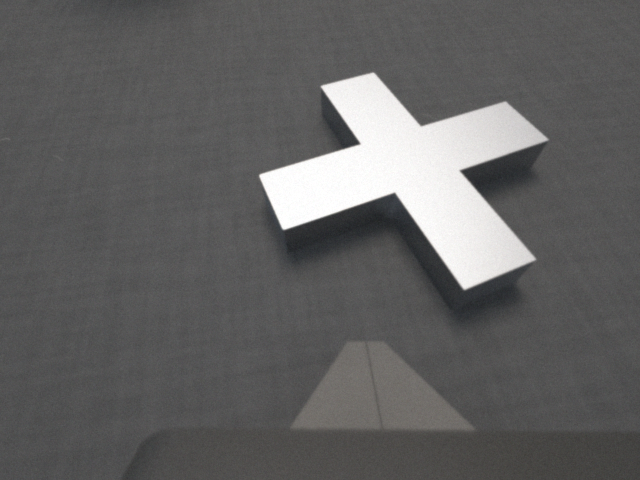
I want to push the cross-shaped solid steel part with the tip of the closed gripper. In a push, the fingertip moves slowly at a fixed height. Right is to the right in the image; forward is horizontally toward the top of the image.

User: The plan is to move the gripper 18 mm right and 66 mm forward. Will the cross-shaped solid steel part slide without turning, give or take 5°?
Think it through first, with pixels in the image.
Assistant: The push goes from (364, 359) to (403, 171).
In the image, it goes mostly up.
The center of mass is at (405, 171).
The push's line passes through the center of mass.
Pushing up, through the center of mass, slides it with almost no turn.
Answer: Yes.

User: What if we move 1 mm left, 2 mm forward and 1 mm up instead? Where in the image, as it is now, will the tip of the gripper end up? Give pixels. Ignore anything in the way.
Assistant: (359, 351)

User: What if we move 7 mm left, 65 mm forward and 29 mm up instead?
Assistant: (333, 101)
